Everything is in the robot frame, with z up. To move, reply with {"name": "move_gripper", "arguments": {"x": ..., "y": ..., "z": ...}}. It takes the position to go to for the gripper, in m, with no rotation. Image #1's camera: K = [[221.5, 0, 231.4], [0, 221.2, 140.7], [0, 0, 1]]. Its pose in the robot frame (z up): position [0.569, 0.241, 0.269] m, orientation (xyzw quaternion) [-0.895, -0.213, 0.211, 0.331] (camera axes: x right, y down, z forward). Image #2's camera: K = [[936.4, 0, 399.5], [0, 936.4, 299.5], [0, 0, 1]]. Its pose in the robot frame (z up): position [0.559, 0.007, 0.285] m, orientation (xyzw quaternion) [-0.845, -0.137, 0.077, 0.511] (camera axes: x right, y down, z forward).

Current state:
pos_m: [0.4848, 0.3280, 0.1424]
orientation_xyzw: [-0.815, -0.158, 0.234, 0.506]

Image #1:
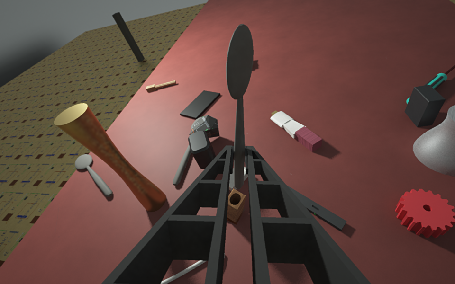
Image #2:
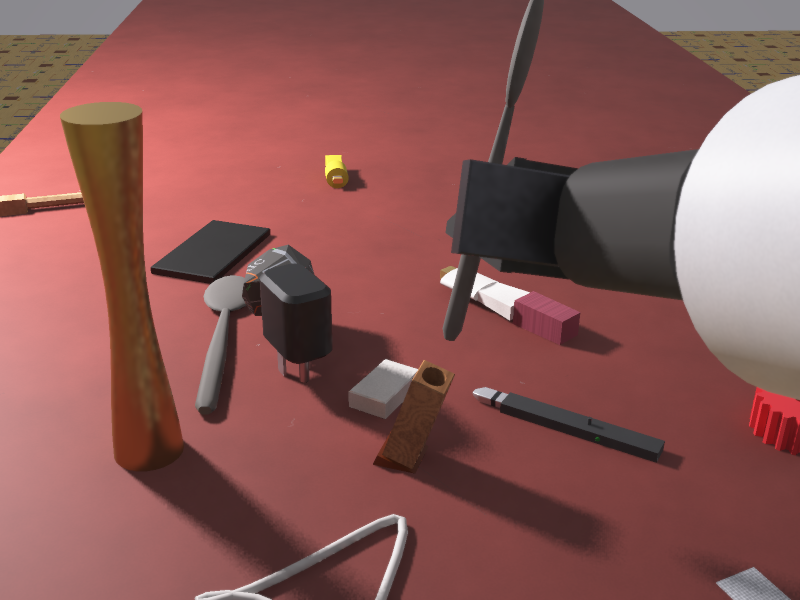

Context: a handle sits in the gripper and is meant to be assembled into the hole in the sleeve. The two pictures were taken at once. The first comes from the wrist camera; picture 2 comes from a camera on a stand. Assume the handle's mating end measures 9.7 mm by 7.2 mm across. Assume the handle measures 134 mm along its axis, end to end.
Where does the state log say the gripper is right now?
[0.4848, 0.3280, 0.1424]
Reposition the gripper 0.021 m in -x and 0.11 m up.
{"name": "move_gripper", "arguments": {"x": 0.4638, "y": 0.3280, "z": 0.2524}}
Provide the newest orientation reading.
[-0.815, -0.158, 0.234, 0.506]
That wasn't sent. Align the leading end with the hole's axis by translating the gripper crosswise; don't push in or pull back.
{"name": "move_gripper", "arguments": {"x": 0.4853, "y": 0.3220, "z": 0.1423}}
